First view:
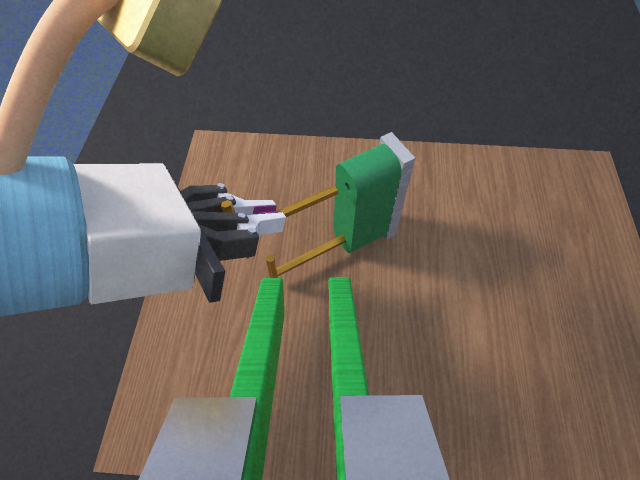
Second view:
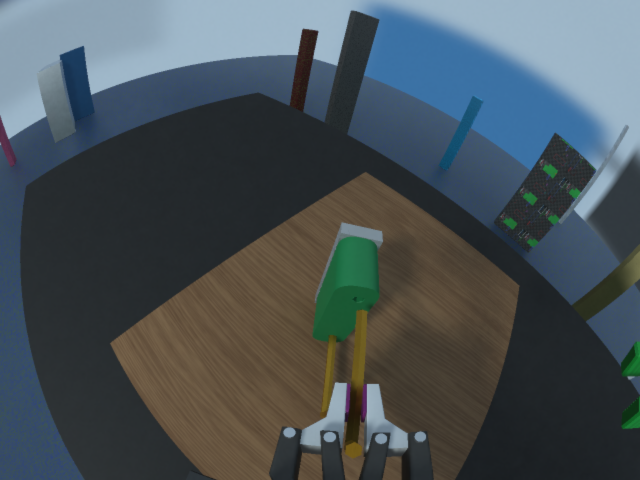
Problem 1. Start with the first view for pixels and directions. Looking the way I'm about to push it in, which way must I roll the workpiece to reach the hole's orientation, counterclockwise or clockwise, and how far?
Clockwise, 14.8°.

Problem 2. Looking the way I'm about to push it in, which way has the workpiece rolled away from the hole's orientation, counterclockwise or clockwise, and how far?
Counterclockwise, 14.8°.

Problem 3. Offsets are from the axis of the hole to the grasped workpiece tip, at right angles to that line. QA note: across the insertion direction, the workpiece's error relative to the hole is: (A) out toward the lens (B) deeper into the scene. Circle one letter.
A

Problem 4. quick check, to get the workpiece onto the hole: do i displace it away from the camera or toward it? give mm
away from the camera, 4.0 mm

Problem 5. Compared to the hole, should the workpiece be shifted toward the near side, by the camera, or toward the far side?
Toward the far side, 4.0 mm.

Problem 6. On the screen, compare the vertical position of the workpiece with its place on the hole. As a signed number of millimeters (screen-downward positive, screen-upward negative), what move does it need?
+1.7 mm
